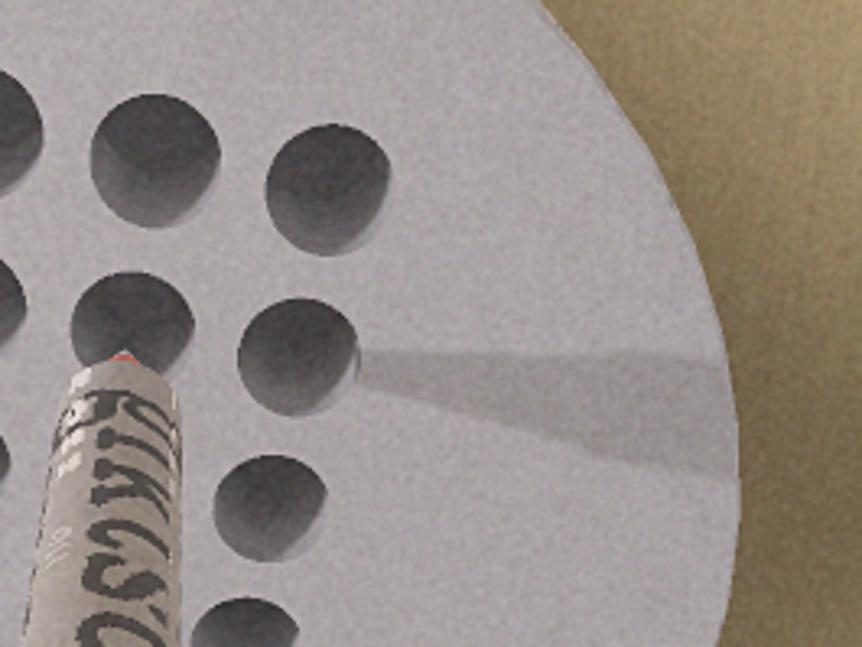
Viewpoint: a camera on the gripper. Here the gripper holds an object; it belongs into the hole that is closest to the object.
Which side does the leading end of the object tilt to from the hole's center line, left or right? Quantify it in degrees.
0.0 deg

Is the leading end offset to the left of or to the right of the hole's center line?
left

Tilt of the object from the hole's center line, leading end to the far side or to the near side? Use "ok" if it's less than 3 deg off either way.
ok
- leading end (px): (124, 355)
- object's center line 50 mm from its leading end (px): (109, 545)
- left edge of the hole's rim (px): (70, 327)
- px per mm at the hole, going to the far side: 8.0
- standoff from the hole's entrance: 8 mm
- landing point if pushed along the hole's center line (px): (126, 333)
